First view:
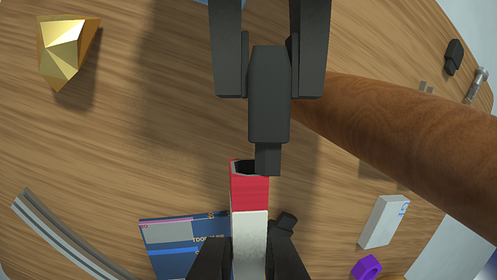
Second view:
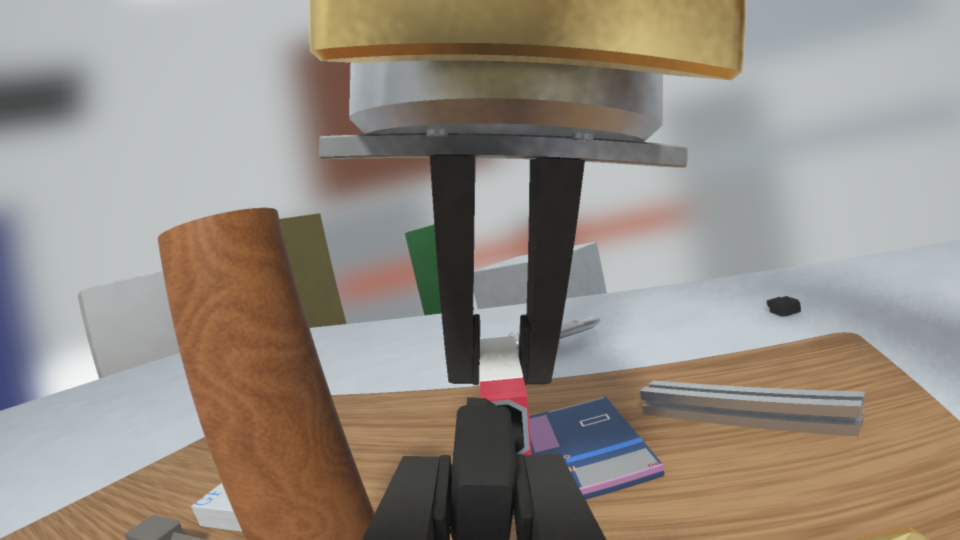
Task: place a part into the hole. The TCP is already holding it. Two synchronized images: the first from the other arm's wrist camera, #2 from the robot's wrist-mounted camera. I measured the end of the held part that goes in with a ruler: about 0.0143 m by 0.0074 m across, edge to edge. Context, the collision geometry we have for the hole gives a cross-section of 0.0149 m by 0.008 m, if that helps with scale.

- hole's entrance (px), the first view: x=247, y=166
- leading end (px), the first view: x=266, y=168
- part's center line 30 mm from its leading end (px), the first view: x=268, y=71
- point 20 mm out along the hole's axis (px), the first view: x=247, y=104
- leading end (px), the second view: x=481, y=424
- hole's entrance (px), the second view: x=506, y=431
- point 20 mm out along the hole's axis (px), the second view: x=512, y=479
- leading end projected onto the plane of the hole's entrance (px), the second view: x=481, y=423
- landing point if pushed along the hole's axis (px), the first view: x=266, y=168
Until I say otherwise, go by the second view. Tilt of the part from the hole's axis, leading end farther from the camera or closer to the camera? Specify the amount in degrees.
farther, 1°
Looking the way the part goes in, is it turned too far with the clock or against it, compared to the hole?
With it
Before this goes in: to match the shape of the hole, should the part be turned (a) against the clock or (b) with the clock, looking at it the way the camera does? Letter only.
a
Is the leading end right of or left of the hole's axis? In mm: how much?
left, 5.9 mm
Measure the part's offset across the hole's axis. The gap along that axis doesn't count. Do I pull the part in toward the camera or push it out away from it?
Push it out away from the camera, 2.6 mm.
